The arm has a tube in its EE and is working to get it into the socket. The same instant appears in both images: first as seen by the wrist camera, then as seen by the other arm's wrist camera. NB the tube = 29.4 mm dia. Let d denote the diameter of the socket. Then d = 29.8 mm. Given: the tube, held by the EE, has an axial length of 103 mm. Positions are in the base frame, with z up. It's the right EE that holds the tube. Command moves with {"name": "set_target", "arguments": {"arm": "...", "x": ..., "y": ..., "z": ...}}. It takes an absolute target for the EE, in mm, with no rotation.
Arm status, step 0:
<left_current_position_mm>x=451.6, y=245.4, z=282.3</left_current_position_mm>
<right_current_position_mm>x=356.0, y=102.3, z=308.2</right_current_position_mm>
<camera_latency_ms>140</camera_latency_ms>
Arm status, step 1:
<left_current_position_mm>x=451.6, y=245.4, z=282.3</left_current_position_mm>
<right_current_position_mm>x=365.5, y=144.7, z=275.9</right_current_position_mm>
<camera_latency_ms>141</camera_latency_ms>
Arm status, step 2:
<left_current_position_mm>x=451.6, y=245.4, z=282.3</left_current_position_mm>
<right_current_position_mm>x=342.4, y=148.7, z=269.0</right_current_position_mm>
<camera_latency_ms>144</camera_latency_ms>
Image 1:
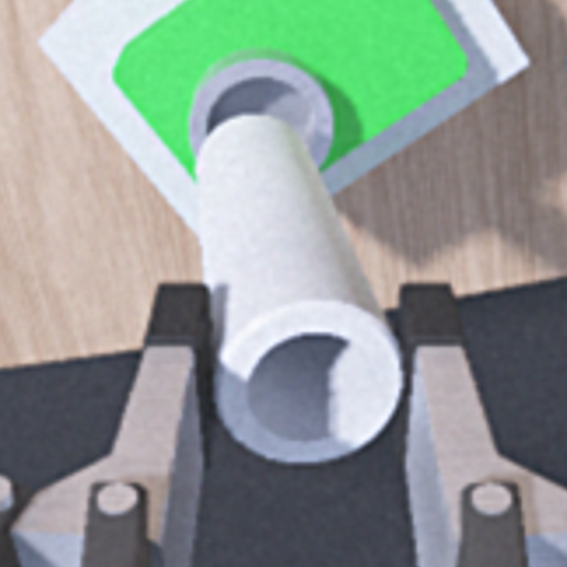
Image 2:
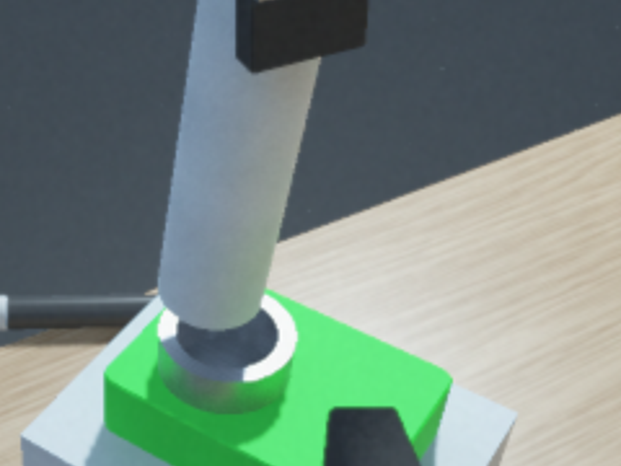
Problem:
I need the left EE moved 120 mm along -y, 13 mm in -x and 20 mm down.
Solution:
{"name": "set_target", "arguments": {"arm": "left", "x": 438.6, "y": 125.4, "z": 262.3}}

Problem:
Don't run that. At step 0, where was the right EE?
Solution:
x=356.0, y=102.3, z=308.2
